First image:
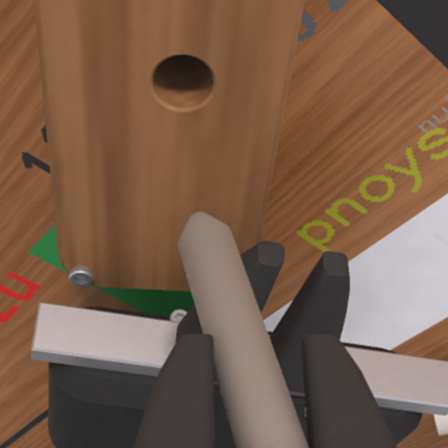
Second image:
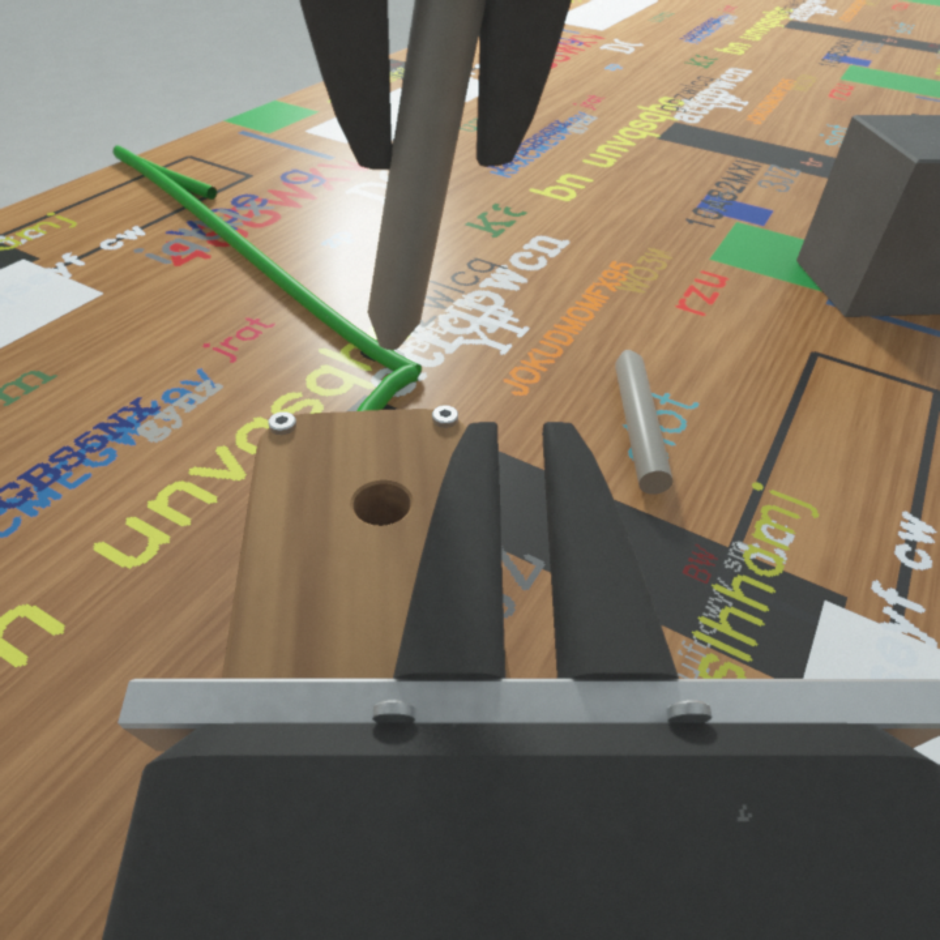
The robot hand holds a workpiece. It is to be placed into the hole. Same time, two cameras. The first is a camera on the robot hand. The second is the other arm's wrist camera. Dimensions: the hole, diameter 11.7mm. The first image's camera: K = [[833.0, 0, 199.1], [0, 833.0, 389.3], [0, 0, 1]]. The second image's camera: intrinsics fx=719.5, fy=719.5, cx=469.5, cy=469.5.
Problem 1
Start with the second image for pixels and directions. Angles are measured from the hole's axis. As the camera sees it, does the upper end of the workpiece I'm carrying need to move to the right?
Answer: No

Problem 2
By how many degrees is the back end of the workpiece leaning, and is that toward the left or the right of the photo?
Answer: 11°, toward the right.

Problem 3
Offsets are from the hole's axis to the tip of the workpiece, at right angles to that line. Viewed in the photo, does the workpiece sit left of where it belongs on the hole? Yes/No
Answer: No

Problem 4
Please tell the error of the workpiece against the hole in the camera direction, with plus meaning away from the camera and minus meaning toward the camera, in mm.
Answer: +1.0 mm

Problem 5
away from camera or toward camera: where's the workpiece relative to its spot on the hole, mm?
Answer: away from camera, 1.0 mm

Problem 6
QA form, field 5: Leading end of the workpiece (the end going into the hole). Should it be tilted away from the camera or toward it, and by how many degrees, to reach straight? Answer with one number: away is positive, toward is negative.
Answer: 6°

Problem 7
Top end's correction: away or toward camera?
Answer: toward

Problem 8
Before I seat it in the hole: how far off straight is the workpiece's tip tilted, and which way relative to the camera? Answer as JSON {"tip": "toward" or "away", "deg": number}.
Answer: {"tip": "toward", "deg": 6}
